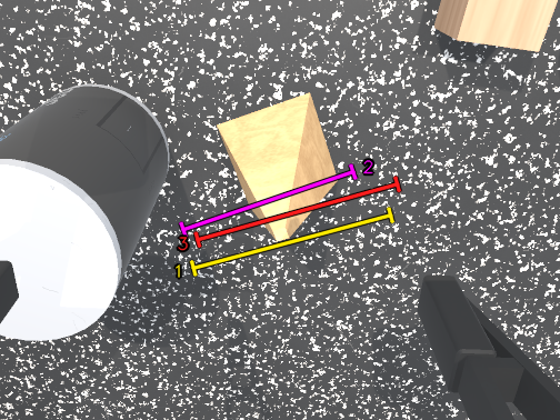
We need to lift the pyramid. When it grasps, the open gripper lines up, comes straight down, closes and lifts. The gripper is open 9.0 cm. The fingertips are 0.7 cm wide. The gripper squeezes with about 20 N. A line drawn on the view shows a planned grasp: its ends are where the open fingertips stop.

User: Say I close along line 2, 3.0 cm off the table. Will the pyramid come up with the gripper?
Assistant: Yes.
